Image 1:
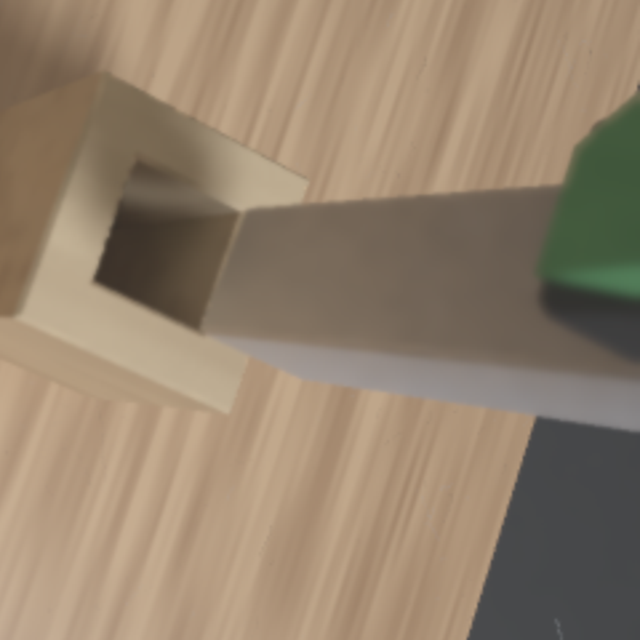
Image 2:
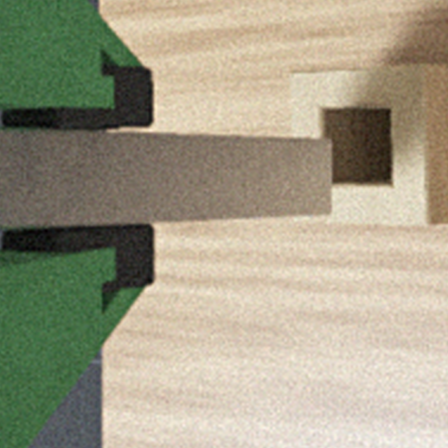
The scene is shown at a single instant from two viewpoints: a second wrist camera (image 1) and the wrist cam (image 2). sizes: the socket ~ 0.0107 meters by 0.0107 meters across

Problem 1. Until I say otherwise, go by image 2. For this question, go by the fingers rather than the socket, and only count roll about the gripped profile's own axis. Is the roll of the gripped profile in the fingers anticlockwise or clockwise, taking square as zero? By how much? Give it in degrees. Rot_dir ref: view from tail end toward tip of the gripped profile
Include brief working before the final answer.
Across its tip, its midline runs from [300, 138] to [300, 214]
Square in the fingers, that would run from [300, 138] to [300, 214]
So it's rolled about 0°
Answer: 0 deg
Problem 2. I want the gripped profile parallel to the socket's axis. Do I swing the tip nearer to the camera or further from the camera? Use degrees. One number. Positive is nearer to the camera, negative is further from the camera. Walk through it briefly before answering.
Tip at [300, 176]
30 mm back along its center line: [140, 177]
If it were straight, that would be at [154, 185]
The difference has a component of 14.0 px further from the camera
At about 6.82 px/mm, that's 14.0 / 6.82 = 2.1 mm
Its tail end leans asin(2.1 / 30) = 4° that way, so its tip points nearer to the camera
Answer: -4
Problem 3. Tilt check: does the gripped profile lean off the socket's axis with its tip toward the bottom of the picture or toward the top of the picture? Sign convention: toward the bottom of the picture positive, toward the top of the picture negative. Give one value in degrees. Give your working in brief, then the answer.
Tip at [300, 176]
30 mm back along its center line: [140, 177]
If it were straight, that would be at [154, 185]
The difference has a component of 8.3 px toward the top of the picture
At about 8.91 px/mm, that's 8.3 / 8.91 = 0.9 mm
Its tail end leans asin(0.9 / 30) = 2° that way, so its tip points toward the bottom of the picture
Answer: 2
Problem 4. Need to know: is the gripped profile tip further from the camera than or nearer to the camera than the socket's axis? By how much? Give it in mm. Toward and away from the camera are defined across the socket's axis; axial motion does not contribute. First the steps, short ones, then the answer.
Image 2: tip at [300, 176], socket at [355, 145]
Image 1: tip at [279, 294], socket at [170, 245]
Let g be the gap along the axis, d the offset away from image 2's camera, and s the offset downward in image 2
s ≈ 3.9 mm
In image 2 it looks 7.3 mm out along the axis: 0.51 g + 0.86 d - 0.02 s = 7.3
In image 1 it looks 7.1 mm out along the axis: 0.58 g - 0.37 d + 0.73 s = 7.1
Solving: g = 9.3 mm, d = 3.1 mm
Answer: further, 3.1 mm
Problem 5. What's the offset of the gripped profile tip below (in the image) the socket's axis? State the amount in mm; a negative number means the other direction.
3.9
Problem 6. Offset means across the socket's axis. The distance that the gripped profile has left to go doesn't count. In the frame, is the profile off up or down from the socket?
down
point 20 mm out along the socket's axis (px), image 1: [364, 223]
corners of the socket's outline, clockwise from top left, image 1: [138, 157], [243, 211], [202, 331], [94, 280]
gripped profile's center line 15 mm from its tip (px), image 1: [445, 301]
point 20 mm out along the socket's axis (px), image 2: [272, 147]
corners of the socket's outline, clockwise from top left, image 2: [321, 107], [389, 105], [391, 184], [323, 184]
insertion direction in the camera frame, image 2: [0.60, 0.07, 0.80]
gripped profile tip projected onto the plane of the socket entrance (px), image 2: [337, 174]
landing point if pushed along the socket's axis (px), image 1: [197, 297]
